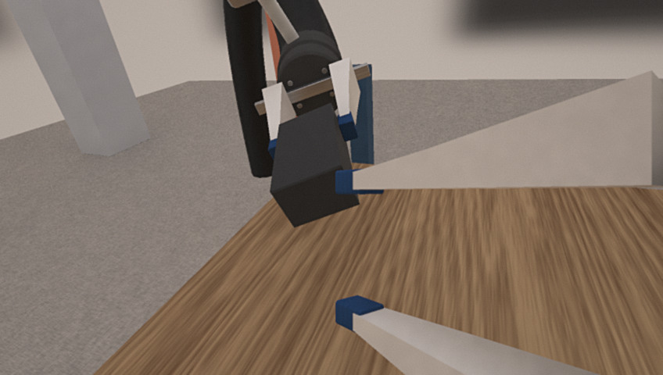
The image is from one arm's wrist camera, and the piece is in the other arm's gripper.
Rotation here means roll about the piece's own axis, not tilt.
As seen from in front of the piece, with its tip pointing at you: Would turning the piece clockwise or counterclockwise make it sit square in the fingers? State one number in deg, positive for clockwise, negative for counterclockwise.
3
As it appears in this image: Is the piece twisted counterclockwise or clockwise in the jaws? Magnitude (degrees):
3° counterclockwise
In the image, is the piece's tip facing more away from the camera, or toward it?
Toward
